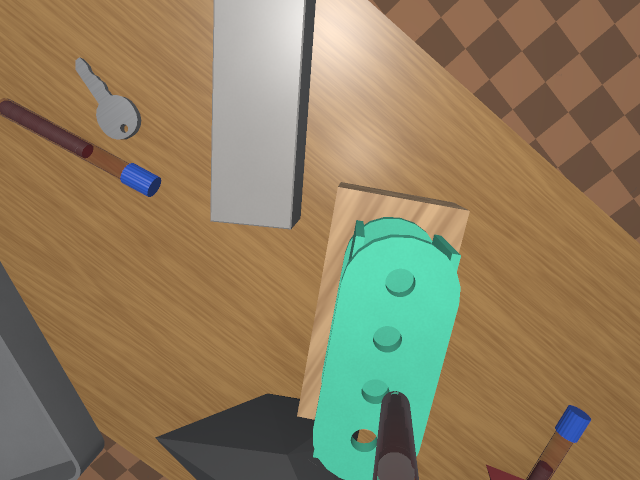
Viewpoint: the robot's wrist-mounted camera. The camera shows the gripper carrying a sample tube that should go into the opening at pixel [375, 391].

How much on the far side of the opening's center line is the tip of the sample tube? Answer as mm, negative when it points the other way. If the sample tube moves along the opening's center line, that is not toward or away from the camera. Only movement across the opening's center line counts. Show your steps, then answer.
Leading end at (395, 404), opening at (375, 391)
Gap along the axis ≈ 13.0 mm
Pushed straight in, it lands at (392, 381)
Its miss has a component of 9.5 px to the near side
Scale that way ≈ 2.56 px/mm
Offset = 9.5 / 2.56 = 3.7 mm
Answer: -3.7
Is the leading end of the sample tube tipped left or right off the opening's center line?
right
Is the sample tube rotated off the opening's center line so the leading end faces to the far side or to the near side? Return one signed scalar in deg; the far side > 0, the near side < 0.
19
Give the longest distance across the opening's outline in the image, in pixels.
28 px
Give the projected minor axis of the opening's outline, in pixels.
24 px
